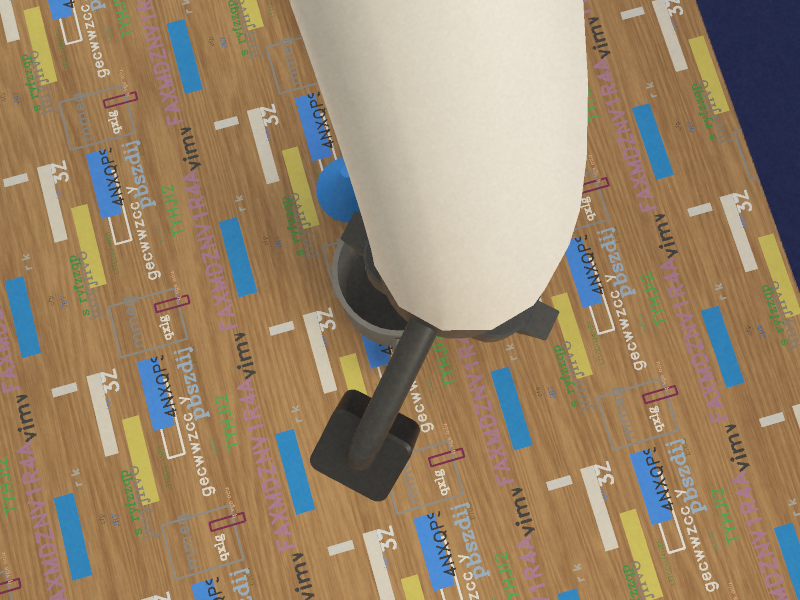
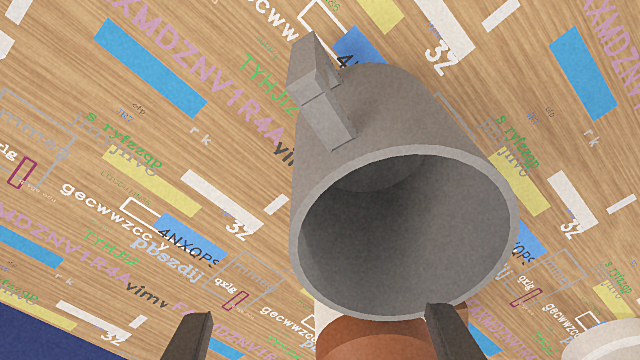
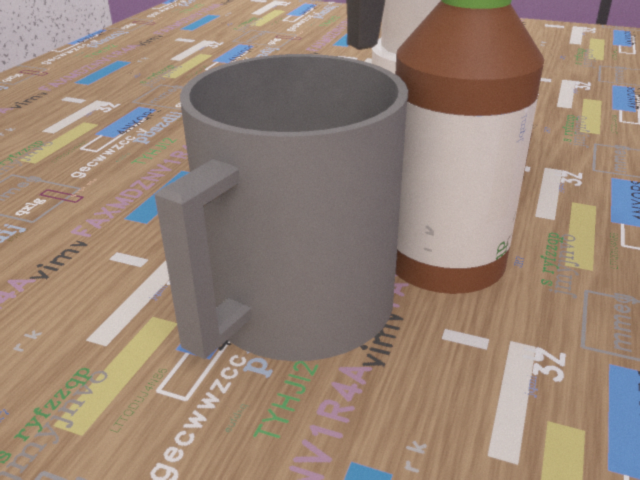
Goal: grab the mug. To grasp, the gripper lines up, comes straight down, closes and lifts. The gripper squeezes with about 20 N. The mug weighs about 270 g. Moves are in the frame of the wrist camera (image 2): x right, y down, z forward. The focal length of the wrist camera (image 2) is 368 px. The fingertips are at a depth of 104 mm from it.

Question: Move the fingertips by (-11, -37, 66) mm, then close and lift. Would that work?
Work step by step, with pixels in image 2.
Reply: Open fingertips: (230, 184) and (360, 179)
Their height above the table: 60 mm
Way in: clear.
The fingers overlap it by 41 mm from their tips.
Width at the pads: 3 mm
Once gripped, the pads press on it head-on.
Weight: about 270 g
Center of mass: (372, 161), 38 mm horizontally from the middle of where it's gripped
The pads can hold that.
Answer: Yes

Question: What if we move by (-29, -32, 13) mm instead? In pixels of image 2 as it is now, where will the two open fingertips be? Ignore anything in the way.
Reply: (130, 201) and (321, 194)

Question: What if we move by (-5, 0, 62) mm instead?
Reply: (240, 266) and (373, 261)

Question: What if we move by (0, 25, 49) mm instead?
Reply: (247, 333) and (391, 327)
